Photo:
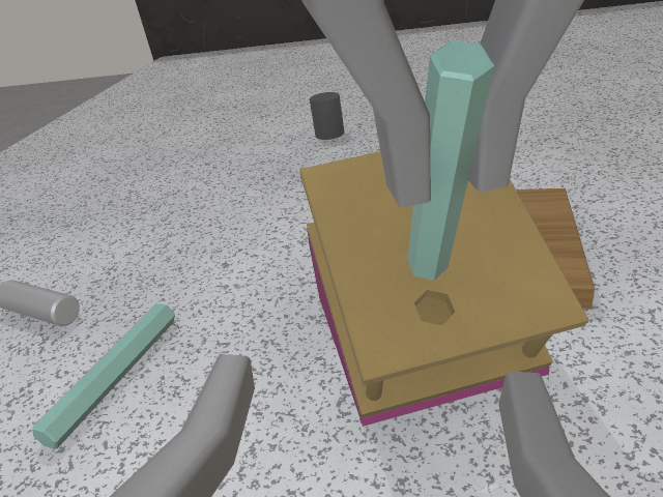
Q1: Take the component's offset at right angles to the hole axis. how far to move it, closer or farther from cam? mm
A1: closer, 9 mm
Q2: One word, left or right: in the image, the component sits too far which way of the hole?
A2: left
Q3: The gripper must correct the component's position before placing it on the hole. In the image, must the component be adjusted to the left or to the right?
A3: To the right
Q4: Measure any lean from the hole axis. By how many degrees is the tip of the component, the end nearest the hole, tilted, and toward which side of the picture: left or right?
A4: 2° to the right
